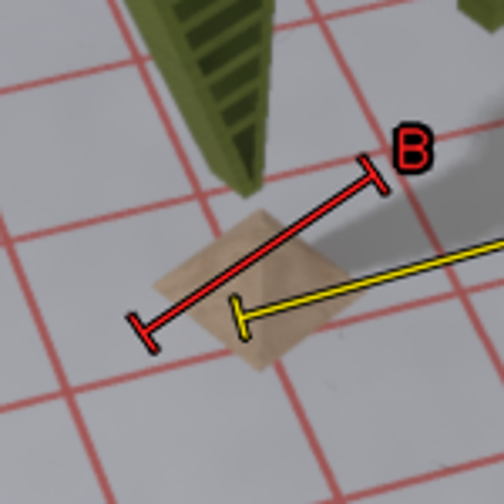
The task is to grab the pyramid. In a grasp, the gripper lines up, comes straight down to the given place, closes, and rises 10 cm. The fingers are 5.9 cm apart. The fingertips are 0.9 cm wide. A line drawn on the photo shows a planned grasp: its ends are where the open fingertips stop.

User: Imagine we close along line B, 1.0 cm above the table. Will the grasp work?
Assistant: No
